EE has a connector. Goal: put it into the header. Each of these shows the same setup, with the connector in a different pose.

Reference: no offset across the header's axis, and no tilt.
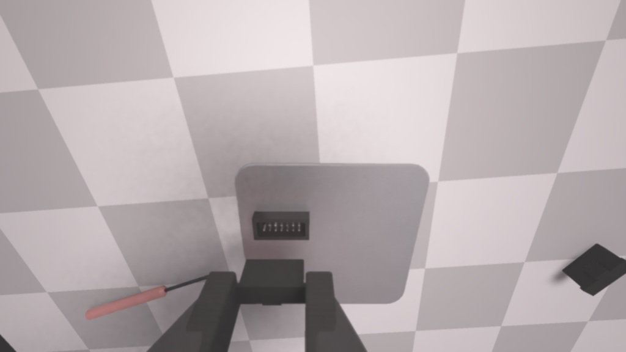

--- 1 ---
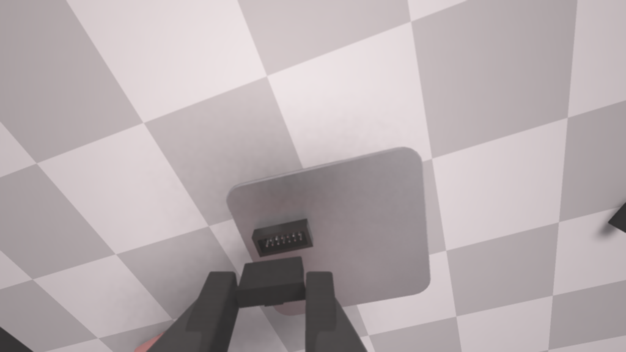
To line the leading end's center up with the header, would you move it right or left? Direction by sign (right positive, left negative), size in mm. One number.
1.9

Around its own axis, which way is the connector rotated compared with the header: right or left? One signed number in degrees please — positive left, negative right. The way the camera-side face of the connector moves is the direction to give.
-7

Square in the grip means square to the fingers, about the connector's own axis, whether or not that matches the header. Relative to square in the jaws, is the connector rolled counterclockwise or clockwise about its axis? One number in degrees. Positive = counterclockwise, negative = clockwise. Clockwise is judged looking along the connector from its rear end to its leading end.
8

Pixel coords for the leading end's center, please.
(274, 267)

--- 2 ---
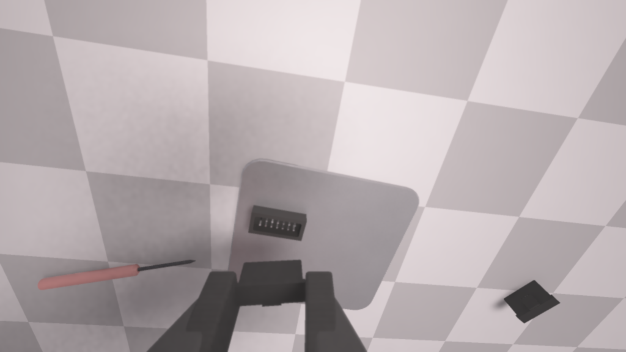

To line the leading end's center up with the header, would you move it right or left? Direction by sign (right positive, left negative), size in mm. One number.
-0.1

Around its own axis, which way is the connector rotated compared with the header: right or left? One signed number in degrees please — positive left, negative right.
13

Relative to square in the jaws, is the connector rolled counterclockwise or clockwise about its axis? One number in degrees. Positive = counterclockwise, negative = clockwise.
0

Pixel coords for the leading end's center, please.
(273, 269)

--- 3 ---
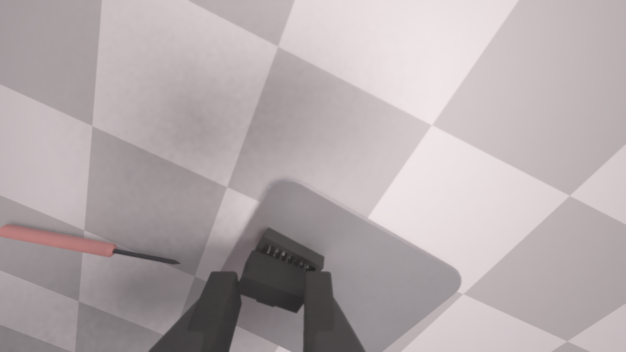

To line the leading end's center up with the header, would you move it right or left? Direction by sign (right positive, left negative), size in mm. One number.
4.3

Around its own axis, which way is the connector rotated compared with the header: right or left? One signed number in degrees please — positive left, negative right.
3

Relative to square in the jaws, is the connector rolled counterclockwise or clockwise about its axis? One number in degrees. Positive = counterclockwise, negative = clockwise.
-27

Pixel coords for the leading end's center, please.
(275, 266)

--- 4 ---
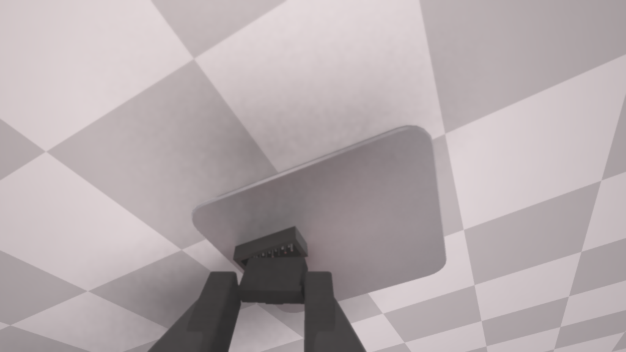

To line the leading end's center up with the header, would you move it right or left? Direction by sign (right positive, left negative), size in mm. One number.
-3.2

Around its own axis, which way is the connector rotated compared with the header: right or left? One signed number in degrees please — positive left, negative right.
-11

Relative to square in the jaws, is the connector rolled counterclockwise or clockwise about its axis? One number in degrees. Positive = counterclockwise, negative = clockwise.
11

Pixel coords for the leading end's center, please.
(278, 263)

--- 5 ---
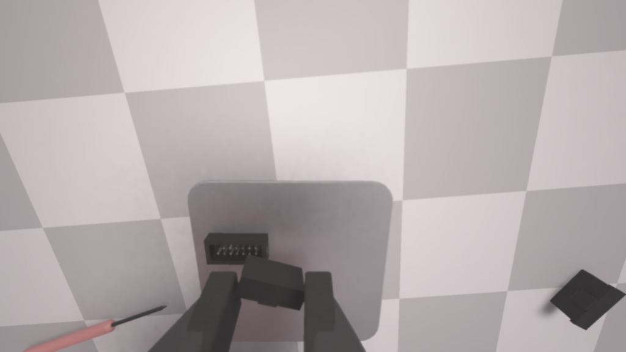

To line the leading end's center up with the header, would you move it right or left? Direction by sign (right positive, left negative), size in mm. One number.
-17.6

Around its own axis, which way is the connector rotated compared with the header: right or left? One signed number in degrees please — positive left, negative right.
-21

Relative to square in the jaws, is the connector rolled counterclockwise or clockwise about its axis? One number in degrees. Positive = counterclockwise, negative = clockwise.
-21

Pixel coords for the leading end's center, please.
(272, 269)
